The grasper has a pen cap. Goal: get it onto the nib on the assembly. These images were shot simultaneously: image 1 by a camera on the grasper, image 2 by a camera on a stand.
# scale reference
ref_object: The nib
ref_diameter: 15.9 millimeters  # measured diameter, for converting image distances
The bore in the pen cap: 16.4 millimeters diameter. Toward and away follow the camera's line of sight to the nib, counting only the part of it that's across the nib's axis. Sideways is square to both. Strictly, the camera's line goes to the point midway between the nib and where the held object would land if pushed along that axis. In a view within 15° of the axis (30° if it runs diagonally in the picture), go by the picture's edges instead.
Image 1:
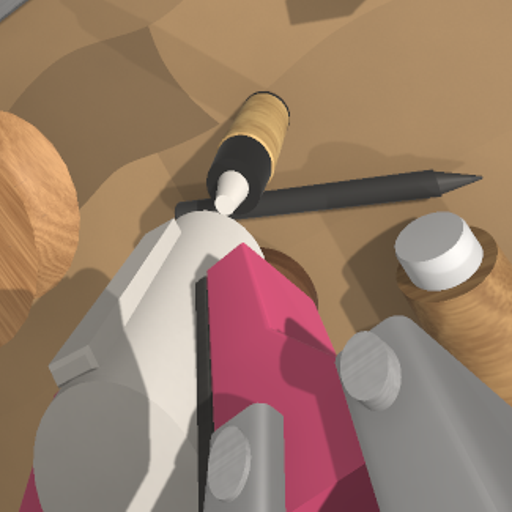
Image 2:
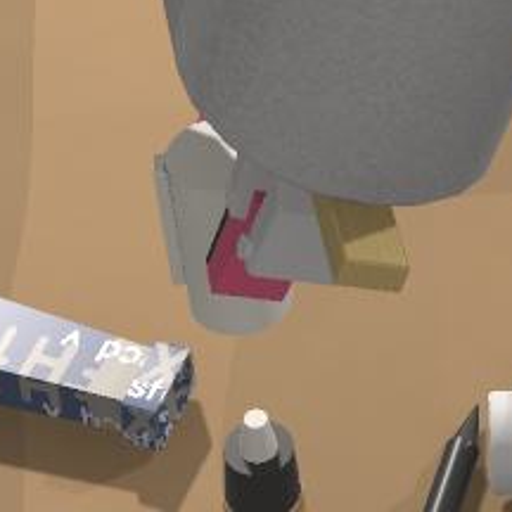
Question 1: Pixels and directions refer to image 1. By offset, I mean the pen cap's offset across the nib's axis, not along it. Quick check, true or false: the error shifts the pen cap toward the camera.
True
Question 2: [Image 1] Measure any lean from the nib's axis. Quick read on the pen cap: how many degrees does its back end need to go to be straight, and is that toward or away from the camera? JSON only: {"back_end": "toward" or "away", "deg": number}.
{"back_end": "away", "deg": 4}
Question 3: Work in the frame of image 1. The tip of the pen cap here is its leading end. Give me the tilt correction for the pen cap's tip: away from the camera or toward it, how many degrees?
Toward the camera, 4°
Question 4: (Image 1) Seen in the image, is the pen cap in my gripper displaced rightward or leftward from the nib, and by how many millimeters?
Rightward, 2.6 mm
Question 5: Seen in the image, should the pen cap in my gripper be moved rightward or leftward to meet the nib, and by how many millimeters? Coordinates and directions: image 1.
Leftward, 2.6 mm
